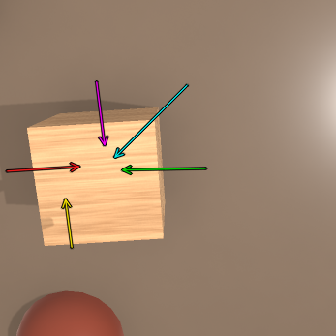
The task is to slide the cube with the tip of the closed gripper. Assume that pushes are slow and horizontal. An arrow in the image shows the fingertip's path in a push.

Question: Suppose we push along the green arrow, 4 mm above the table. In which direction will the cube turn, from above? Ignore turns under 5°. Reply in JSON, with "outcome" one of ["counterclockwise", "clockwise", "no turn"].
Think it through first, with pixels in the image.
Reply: The push goes from (205, 168) to (122, 170).
In the image, it goes mostly left.
The center of mass is at (106, 170). Projected to the push's height, it's at (112, 160).
The push's line passes below the center of mass.
Pushing left, below the center of mass, turns it clockwise.
Answer: {"outcome": "clockwise"}
